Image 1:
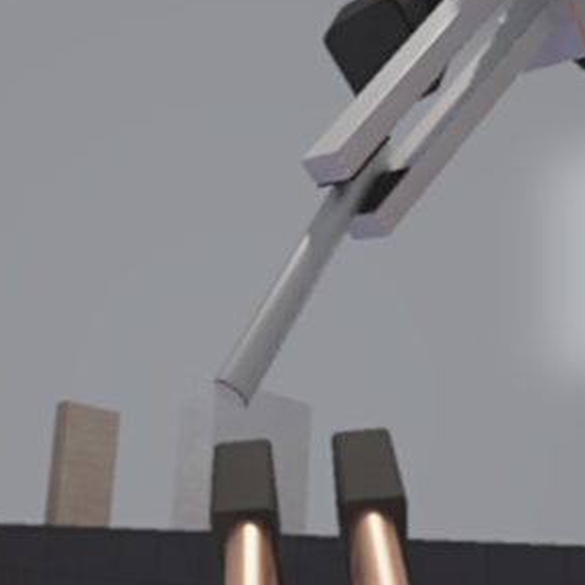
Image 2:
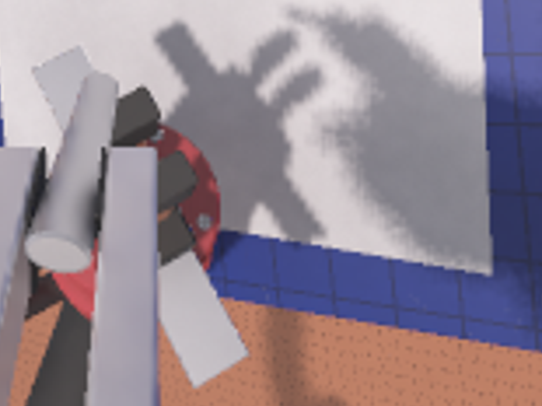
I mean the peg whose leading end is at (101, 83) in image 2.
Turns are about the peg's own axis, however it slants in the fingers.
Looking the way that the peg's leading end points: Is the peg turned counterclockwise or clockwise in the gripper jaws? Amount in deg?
Clockwise, 15.1°

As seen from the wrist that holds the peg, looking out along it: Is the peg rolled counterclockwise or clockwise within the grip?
Clockwise
